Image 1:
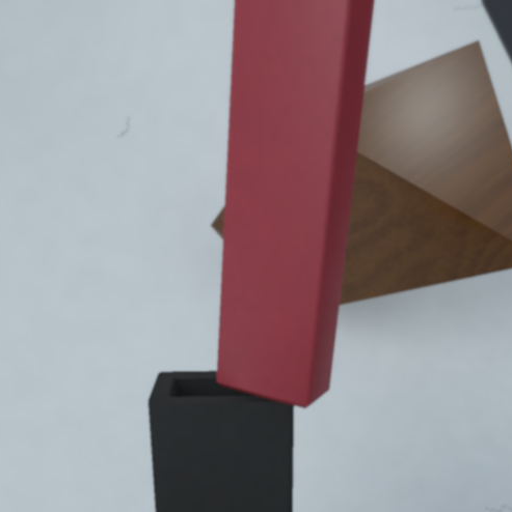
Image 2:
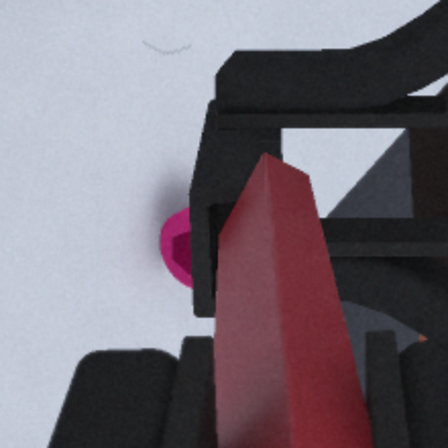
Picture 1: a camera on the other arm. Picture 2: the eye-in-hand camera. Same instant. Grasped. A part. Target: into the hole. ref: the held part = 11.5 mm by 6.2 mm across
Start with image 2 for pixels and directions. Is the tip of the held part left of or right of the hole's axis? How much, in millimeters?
right, 2.8 mm
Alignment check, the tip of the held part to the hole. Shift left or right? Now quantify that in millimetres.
left, 2.8 mm
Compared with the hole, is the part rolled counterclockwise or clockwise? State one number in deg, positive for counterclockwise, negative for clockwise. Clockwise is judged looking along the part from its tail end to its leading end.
-30
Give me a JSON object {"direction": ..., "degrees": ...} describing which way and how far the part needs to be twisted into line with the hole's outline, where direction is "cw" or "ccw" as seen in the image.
{"direction": "ccw", "degrees": 30}
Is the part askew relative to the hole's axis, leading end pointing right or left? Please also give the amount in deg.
left, 2 degrees
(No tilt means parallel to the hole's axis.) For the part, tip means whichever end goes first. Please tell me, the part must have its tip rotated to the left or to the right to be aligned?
To the right.
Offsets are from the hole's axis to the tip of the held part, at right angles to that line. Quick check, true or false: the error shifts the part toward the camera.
True
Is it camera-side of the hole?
Yes.
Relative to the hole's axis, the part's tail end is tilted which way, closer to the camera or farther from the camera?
closer
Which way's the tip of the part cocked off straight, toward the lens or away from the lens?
Away
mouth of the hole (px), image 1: [222, 385]
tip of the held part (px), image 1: [272, 389]
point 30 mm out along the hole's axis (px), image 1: [214, 111]
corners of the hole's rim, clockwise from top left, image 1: [174, 377], [271, 375], [273, 394], [169, 396]
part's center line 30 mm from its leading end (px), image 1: [295, 102]
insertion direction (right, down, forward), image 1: [0.01, 0.95, 0.32]
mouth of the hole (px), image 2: [237, 251]
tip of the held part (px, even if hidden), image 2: [264, 205]
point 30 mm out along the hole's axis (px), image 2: [227, 366]
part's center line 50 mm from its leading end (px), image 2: [278, 369]
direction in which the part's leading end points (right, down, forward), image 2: [-0.10, -0.08, 0.99]
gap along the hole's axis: 0.6 mm
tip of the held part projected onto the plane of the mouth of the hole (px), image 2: [264, 203]
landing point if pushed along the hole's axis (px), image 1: [272, 394]
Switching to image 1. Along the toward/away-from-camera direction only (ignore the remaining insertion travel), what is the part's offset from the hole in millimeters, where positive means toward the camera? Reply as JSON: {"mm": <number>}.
{"mm": 3.3}
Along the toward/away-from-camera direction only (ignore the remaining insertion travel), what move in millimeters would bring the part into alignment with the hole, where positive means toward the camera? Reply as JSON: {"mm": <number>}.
{"mm": -3.3}
